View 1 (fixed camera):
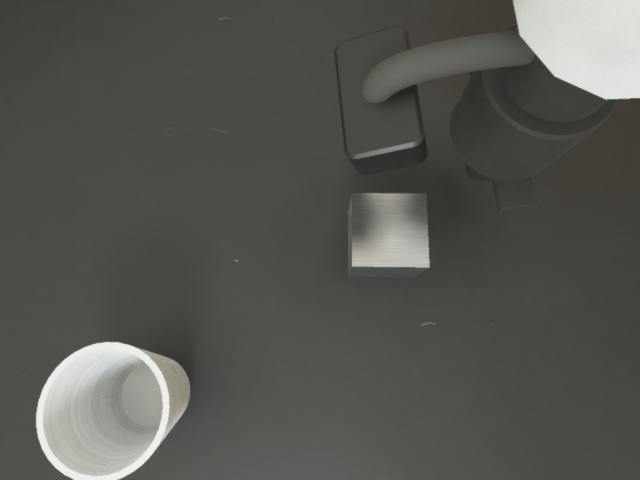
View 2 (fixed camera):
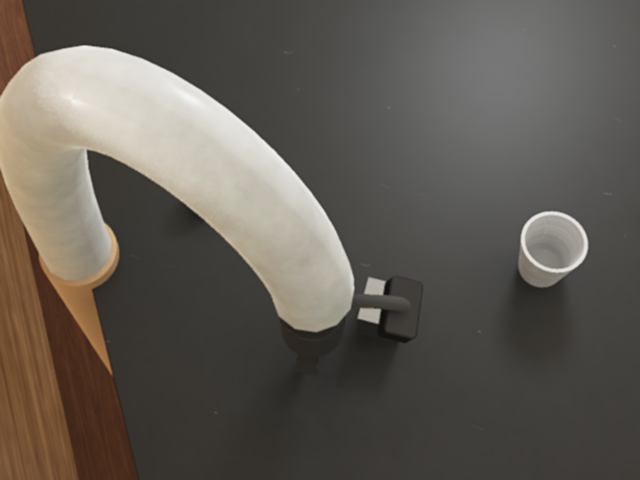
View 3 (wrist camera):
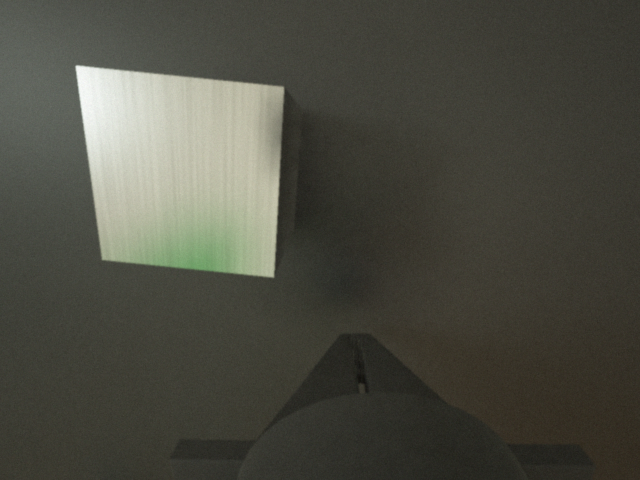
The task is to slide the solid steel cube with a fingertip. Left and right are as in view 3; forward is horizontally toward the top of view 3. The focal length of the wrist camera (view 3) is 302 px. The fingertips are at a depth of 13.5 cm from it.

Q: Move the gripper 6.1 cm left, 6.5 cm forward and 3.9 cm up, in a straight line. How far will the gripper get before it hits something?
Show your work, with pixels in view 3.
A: Path of the gripper's tip: (355, 337) to (144, 212)
Height above the table: 1.4 cm to 5.3 cm
After 6.4 cm, a finger hits the solid steel cube at (268, 276).
Answer: About 6.4 cm

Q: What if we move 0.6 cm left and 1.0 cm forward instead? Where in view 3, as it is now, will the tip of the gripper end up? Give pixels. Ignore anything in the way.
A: (341, 317)

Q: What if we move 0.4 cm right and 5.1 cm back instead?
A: (360, 423)
